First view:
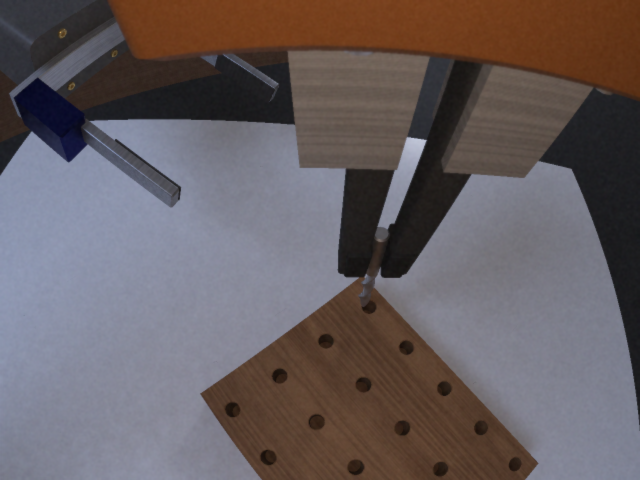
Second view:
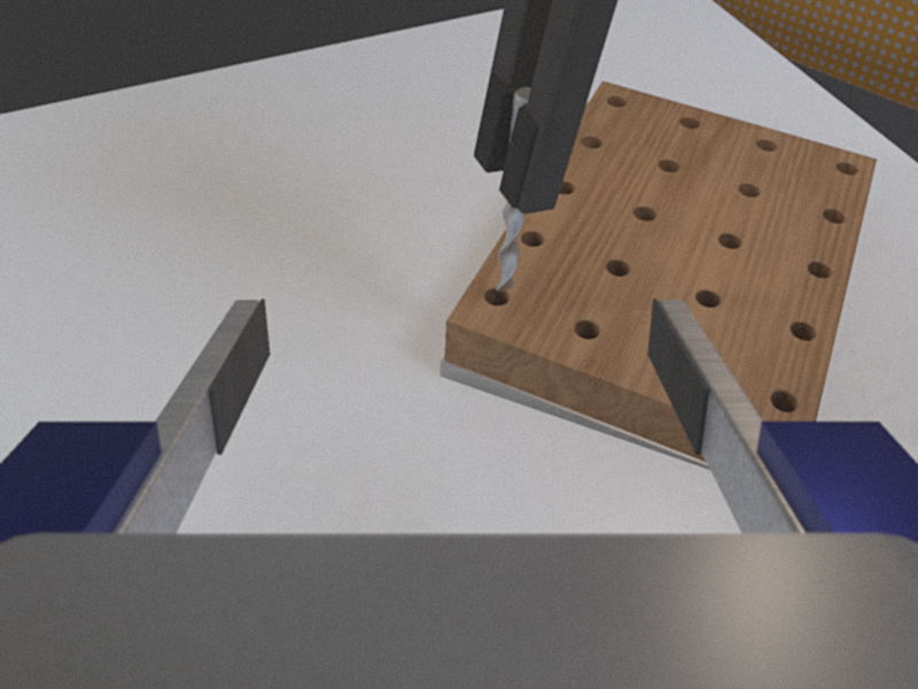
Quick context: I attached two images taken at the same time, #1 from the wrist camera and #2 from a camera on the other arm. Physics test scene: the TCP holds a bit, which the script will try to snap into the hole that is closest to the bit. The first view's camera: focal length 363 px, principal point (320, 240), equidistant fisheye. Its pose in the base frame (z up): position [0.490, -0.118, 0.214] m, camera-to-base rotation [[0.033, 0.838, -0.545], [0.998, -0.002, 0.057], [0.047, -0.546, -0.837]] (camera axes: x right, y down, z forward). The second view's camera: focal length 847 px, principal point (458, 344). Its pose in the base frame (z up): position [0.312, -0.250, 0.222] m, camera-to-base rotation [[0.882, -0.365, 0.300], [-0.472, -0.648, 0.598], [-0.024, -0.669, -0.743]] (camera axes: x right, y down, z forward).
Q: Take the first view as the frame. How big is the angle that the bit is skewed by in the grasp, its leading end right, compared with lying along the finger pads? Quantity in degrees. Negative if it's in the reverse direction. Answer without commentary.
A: 0

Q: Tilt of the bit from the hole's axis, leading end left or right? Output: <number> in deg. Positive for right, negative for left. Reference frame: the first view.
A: 0

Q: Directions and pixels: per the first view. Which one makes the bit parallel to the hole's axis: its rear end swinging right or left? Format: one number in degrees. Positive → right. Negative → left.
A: 0
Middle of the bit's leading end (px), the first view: (363, 301)
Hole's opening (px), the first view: (369, 306)
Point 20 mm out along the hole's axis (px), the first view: (373, 293)
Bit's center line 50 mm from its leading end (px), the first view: (374, 258)
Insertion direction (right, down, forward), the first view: [0.01, 0.51, 0.86]
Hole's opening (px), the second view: (497, 296)
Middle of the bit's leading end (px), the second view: (505, 286)
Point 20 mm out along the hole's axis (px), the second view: (501, 251)
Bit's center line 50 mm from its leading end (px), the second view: (519, 159)
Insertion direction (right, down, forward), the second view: [-0.04, 0.65, 0.76]
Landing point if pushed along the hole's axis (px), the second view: (502, 305)
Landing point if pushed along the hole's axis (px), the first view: (361, 306)
